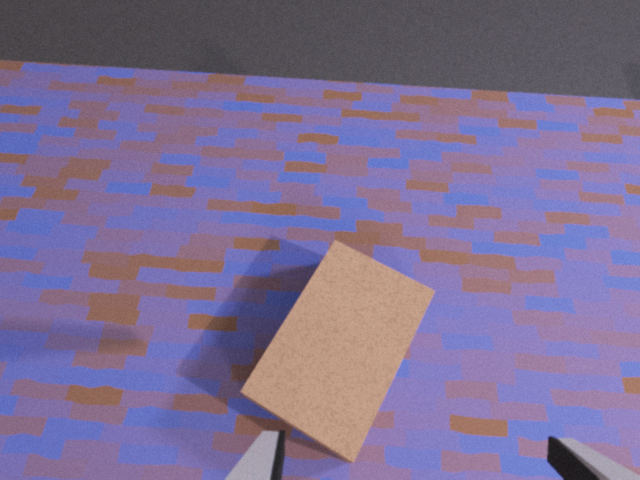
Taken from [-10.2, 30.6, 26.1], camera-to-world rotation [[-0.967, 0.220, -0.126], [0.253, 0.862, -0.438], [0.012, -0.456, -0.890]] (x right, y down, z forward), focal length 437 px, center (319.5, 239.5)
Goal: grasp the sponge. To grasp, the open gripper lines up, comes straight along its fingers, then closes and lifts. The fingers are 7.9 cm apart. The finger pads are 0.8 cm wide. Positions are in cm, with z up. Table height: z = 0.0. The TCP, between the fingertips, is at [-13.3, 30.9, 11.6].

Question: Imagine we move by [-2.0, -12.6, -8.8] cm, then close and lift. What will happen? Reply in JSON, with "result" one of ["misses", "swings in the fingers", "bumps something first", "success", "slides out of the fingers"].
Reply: {"result": "misses"}

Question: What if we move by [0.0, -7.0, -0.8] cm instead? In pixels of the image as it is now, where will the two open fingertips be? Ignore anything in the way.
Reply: [246, 250] and [450, 254]
